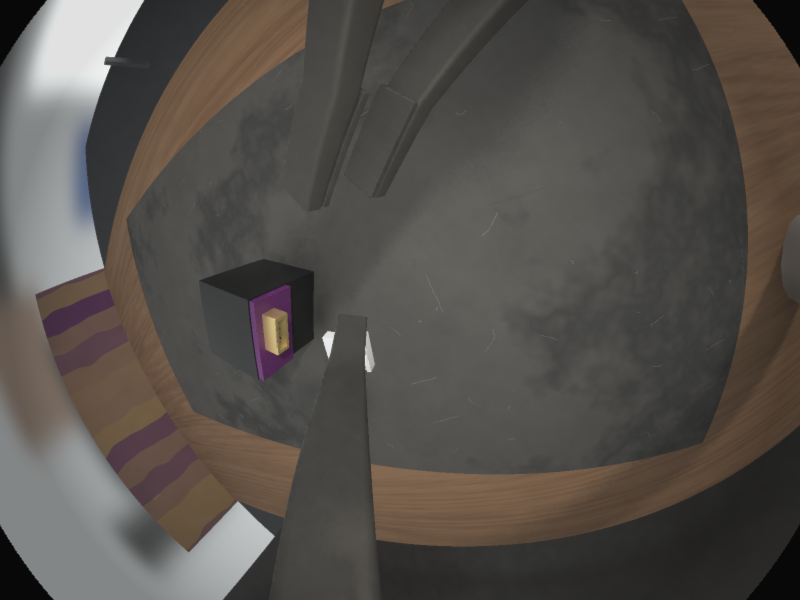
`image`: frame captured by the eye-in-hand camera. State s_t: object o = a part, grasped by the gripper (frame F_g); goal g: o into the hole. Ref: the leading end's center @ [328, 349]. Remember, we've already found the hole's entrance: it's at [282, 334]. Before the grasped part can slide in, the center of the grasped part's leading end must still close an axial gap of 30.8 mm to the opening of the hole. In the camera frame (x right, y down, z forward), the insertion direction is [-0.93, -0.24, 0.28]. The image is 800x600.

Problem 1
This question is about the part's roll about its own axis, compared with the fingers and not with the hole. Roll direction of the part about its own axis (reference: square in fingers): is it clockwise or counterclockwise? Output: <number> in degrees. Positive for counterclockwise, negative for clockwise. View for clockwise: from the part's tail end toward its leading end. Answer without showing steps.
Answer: -2
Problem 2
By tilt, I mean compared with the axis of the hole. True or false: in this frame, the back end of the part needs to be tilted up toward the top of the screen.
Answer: False
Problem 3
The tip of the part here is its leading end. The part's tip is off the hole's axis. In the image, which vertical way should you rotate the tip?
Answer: Up
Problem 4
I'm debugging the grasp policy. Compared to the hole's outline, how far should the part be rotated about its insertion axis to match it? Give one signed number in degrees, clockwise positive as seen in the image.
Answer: 6°
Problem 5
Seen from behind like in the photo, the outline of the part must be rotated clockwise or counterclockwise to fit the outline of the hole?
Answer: clockwise
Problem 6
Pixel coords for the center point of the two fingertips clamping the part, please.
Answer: [349, 345]
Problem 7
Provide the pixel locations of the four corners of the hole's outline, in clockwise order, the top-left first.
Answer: [278, 321], [285, 317], [286, 346], [280, 350]
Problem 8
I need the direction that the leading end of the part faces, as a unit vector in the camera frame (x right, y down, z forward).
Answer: [-0.97, 0.01, 0.25]
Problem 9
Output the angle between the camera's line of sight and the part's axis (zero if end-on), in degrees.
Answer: 61
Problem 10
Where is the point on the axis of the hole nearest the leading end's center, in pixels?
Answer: [328, 352]
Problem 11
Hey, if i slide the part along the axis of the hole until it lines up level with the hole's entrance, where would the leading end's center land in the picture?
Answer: [282, 331]
